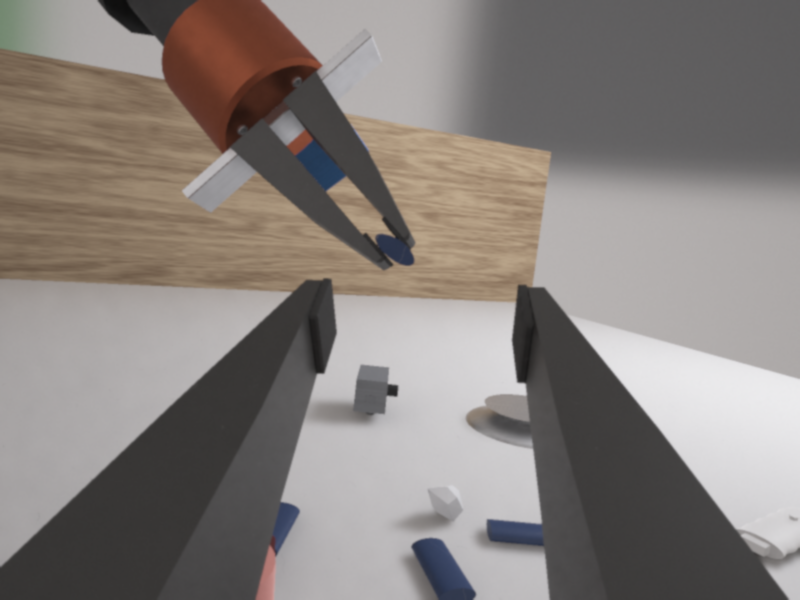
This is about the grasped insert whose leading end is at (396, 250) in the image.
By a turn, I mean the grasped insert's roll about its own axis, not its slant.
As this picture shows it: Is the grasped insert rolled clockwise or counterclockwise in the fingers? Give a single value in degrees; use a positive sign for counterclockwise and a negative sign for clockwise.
+12
